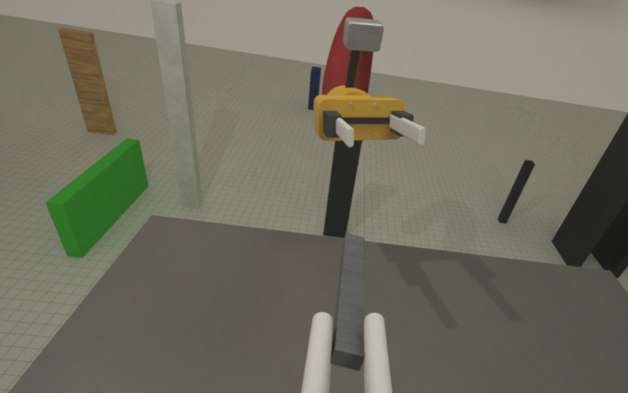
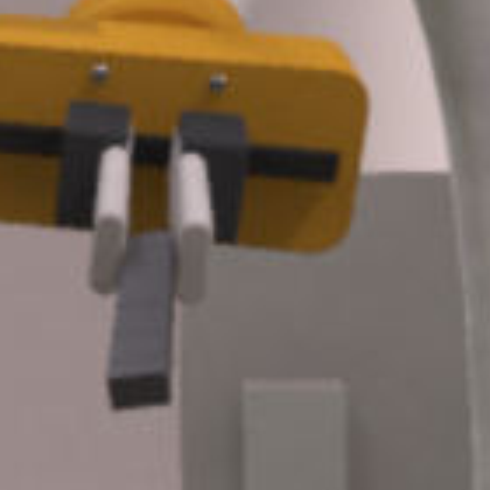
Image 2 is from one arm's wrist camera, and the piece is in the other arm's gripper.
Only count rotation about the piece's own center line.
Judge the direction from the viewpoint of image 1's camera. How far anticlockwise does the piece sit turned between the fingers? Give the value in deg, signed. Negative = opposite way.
-16
